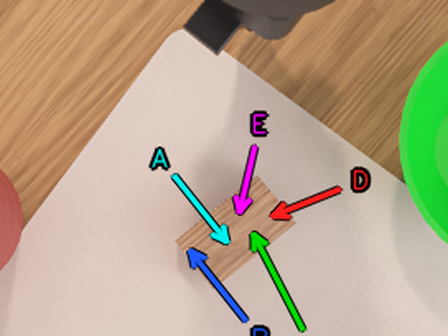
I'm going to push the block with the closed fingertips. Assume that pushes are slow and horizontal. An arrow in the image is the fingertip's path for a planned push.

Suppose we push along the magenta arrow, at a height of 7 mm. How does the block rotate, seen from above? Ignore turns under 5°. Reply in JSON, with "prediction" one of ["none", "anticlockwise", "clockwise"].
{"prediction": "clockwise"}
